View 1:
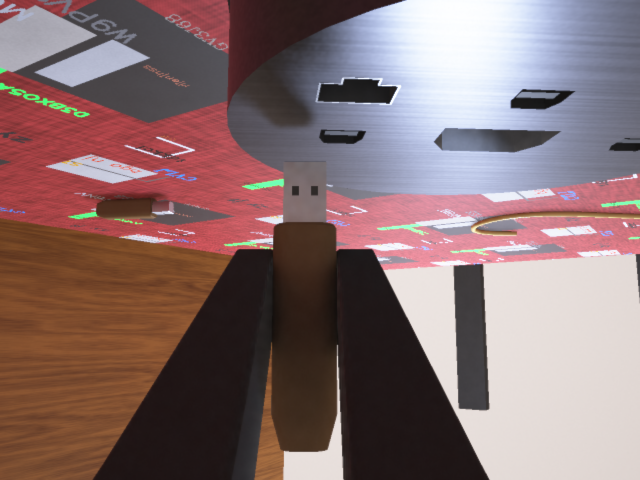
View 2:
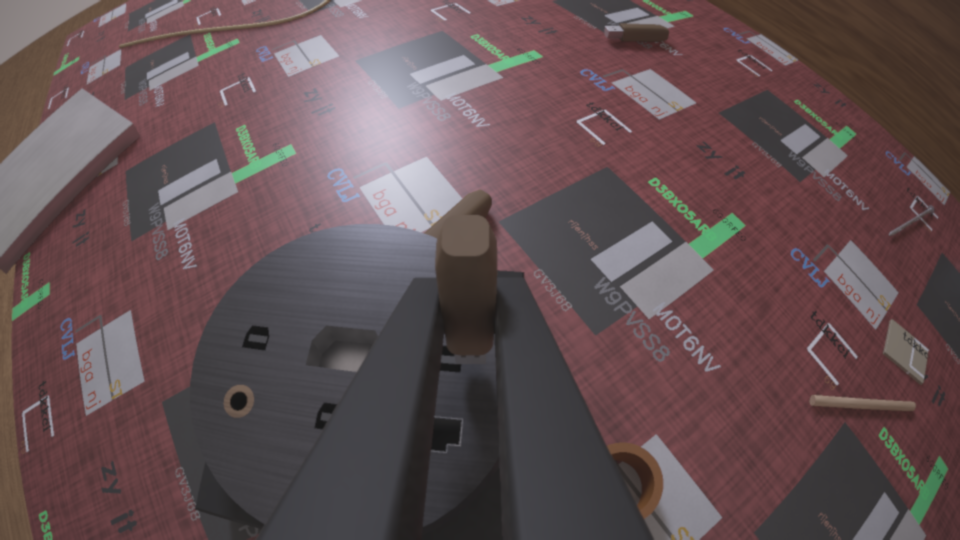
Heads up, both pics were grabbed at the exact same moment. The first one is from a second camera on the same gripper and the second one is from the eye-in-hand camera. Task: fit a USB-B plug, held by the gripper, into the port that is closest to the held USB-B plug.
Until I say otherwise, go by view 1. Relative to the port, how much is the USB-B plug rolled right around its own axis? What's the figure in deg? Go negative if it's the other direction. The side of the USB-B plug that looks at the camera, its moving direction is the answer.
-5
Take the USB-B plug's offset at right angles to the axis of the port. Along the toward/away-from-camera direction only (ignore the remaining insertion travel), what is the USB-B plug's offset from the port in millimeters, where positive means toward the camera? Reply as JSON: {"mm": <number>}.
{"mm": 0.7}
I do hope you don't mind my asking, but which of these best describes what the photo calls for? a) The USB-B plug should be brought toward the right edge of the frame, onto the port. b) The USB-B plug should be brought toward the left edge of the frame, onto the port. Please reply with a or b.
a
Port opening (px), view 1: (341, 137)
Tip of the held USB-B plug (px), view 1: (305, 166)
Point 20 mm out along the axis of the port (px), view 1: (341, 238)
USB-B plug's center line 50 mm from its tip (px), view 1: (304, 436)
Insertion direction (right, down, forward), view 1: [0.00, -0.99, 0.15]
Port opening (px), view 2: (446, 358)
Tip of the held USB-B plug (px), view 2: (470, 352)
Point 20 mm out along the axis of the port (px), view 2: (441, 326)
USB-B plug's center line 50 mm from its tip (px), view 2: (465, 240)
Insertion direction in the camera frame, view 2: [0.00, 0.55, 0.84]
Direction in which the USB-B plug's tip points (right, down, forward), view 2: [0.00, 0.55, 0.84]
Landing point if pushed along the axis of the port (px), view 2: (471, 360)
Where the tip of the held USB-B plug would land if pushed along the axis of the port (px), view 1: (305, 136)
